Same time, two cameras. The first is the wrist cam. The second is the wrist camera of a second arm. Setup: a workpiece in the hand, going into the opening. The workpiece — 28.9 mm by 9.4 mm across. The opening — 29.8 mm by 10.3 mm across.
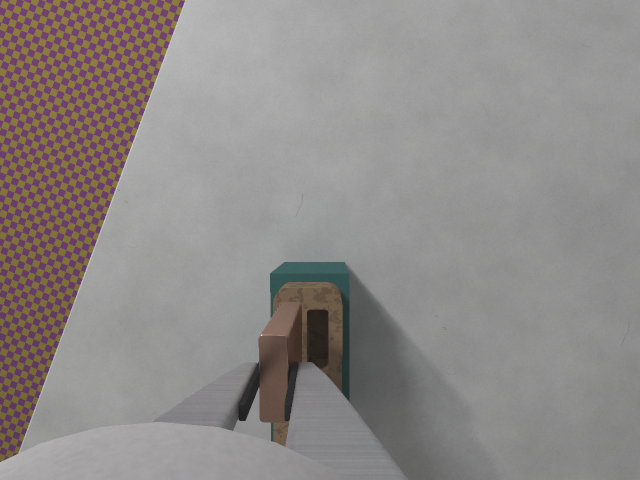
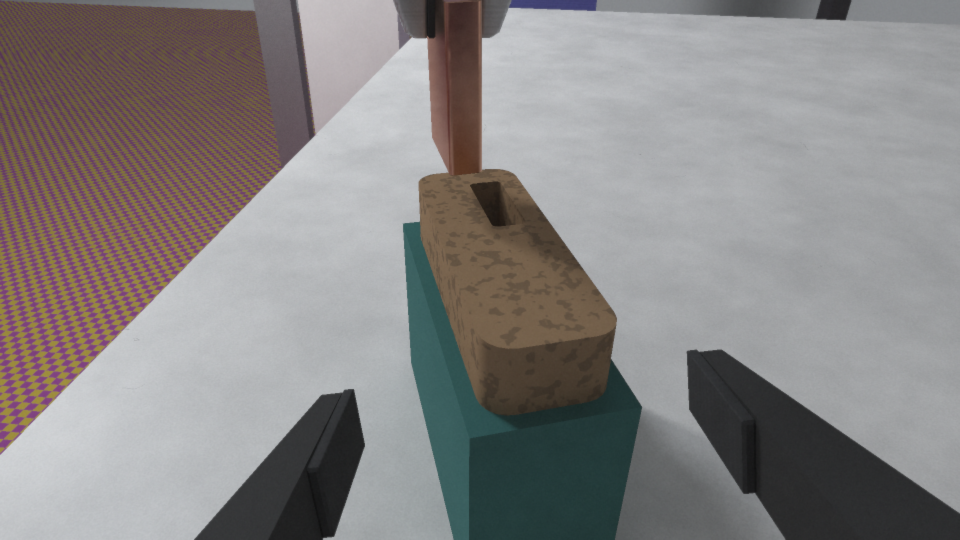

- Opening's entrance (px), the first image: (317, 340)
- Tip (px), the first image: (291, 334)
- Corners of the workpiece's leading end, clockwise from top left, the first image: (280, 301), (301, 301), (302, 366), (280, 366)
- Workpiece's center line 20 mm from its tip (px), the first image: (284, 350)
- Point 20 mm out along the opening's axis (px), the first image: (316, 355)
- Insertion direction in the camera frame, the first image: [0.03, -0.03, 1.00]
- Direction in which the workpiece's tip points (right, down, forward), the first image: [0.06, -0.07, 1.00]
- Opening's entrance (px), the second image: (496, 202)
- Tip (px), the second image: (455, 153)
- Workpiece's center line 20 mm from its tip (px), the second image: (453, 87)
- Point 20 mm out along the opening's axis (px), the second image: (498, 140)
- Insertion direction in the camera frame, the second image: [-0.01, 0.84, 0.54]
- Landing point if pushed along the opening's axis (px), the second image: (455, 196)
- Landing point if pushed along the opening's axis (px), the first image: (294, 326)

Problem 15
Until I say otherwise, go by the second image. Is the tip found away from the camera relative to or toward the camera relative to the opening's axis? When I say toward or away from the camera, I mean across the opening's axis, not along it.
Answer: Away

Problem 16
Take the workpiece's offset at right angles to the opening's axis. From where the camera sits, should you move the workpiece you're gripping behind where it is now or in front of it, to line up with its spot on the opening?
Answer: In front

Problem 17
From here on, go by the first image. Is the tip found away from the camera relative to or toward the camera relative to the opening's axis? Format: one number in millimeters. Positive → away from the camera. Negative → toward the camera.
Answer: -4.4

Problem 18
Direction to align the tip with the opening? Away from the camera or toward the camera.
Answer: Away
